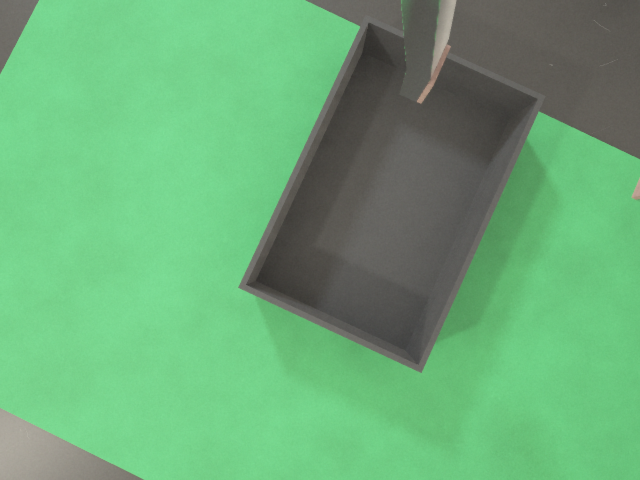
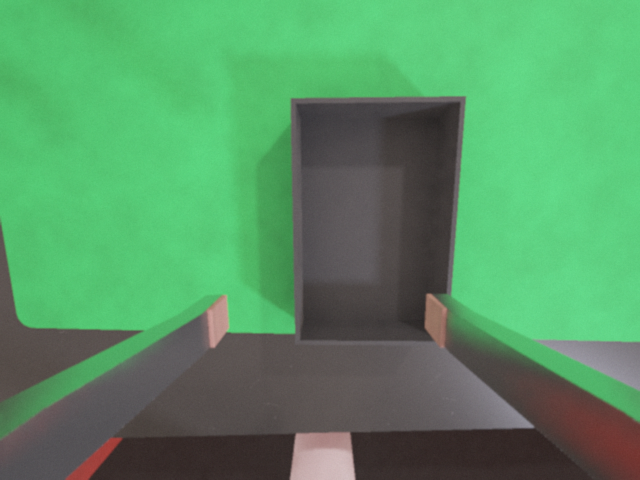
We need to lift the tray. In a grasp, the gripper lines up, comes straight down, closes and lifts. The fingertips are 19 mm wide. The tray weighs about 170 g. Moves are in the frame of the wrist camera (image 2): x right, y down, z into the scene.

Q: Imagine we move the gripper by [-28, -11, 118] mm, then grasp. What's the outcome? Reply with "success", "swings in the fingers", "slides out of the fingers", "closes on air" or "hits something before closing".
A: success

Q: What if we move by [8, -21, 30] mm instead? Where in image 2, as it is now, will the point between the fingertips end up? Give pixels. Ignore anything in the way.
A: [337, 267]

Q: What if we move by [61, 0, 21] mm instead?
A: [424, 302]

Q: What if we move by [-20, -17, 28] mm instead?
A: [294, 273]

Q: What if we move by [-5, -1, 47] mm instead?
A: [317, 292]

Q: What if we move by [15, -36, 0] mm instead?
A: [353, 244]

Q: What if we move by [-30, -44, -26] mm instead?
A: [260, 227]

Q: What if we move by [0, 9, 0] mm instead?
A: [326, 327]

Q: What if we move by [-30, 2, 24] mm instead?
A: [278, 304]
